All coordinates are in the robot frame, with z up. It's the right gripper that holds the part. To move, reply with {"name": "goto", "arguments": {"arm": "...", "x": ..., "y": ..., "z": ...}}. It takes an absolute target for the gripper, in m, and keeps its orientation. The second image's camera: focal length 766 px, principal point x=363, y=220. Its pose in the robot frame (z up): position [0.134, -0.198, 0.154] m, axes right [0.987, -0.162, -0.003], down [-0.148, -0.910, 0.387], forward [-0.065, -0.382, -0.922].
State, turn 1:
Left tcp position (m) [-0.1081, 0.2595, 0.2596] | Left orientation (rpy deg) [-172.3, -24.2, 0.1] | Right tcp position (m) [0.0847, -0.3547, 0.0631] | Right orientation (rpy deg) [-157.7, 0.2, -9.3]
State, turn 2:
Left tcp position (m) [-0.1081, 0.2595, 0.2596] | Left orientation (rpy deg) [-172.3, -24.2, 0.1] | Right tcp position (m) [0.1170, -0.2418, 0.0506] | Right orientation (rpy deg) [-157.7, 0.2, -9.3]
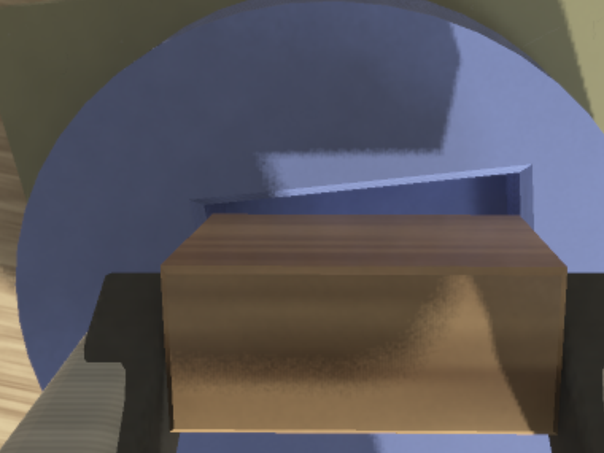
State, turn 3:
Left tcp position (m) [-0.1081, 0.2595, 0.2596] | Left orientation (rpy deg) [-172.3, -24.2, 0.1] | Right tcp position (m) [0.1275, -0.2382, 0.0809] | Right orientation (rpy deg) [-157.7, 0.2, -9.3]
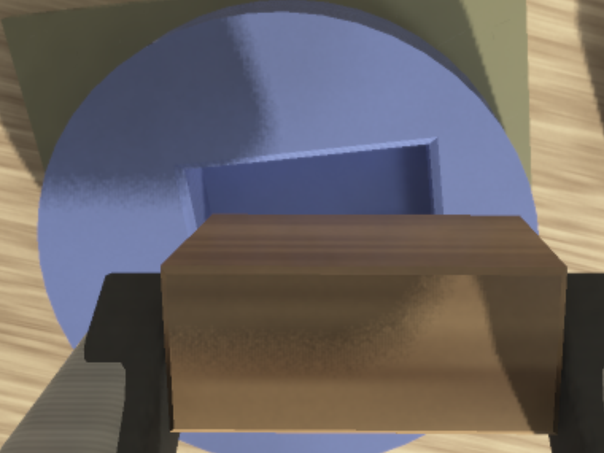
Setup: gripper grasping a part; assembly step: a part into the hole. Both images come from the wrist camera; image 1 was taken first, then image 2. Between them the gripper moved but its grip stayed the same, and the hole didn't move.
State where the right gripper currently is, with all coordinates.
[0.1275, -0.2382, 0.0809]
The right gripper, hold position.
{"name": "goto", "arguments": {"arm": "right", "x": 0.1275, "y": -0.2382, "z": 0.0809}}
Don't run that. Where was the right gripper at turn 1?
[0.0847, -0.3547, 0.0631]
